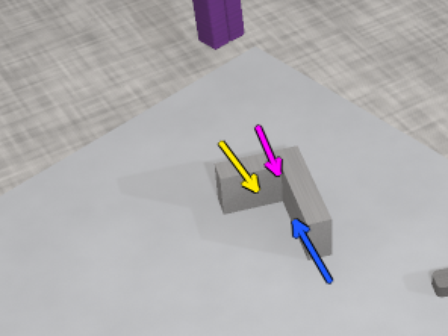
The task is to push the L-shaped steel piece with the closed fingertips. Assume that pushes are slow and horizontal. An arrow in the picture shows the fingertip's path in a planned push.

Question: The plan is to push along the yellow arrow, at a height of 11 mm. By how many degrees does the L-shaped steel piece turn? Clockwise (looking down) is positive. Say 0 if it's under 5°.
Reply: -17
